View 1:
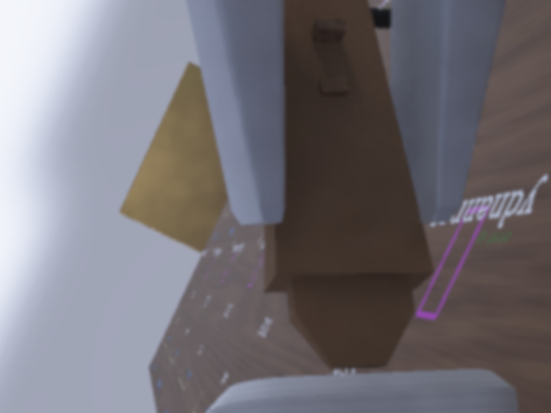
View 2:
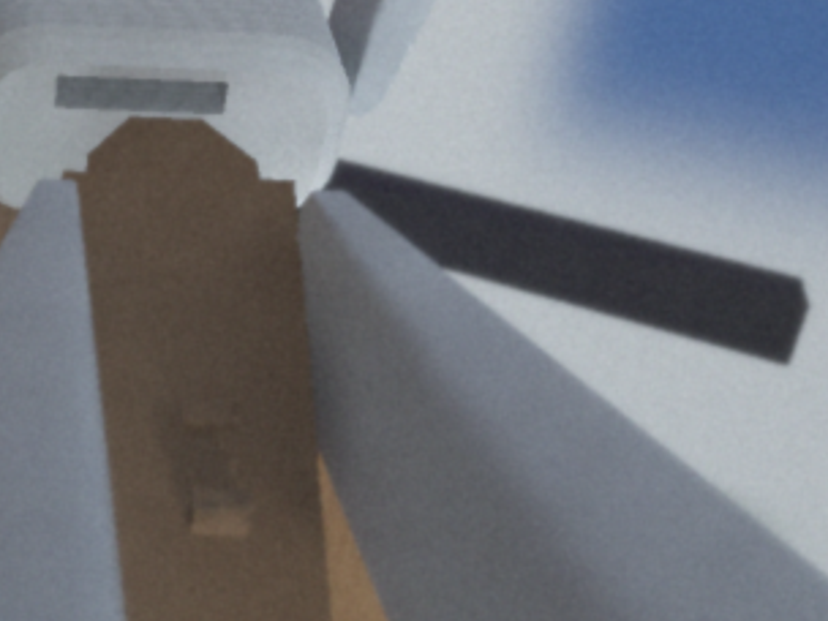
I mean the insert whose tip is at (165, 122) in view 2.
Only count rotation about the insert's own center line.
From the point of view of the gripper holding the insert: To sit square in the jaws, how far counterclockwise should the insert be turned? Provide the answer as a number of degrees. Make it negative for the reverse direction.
0.0
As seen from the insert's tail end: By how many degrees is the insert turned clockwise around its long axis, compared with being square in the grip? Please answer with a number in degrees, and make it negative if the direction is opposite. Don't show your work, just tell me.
0.0
